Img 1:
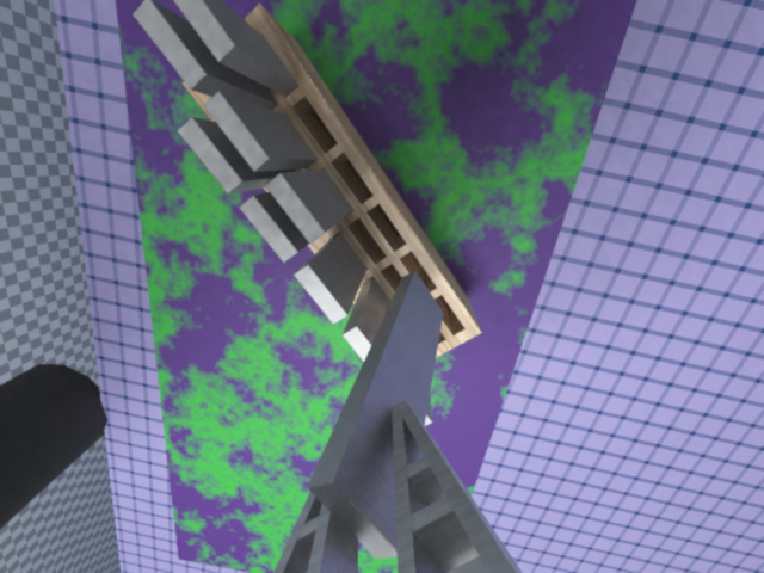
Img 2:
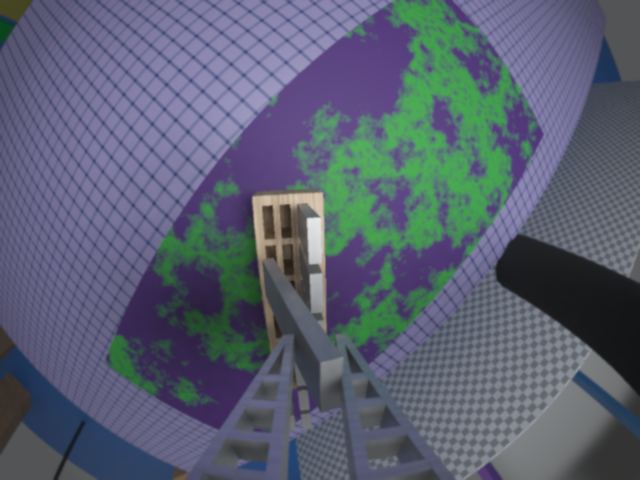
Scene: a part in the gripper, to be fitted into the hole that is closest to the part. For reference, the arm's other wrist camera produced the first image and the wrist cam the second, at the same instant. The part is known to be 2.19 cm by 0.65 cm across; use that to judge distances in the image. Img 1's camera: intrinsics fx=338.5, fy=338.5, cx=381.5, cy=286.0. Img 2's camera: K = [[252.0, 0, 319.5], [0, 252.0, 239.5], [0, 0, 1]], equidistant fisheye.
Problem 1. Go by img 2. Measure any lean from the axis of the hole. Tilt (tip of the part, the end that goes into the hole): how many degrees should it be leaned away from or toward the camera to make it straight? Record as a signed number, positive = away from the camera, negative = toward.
-2.1°
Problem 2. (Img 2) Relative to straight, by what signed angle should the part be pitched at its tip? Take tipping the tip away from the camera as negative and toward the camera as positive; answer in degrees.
+2.1°
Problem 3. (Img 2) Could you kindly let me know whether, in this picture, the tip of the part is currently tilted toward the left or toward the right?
The tip is tilted toward the left.
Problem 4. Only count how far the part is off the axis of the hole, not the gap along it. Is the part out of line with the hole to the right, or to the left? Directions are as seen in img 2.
left
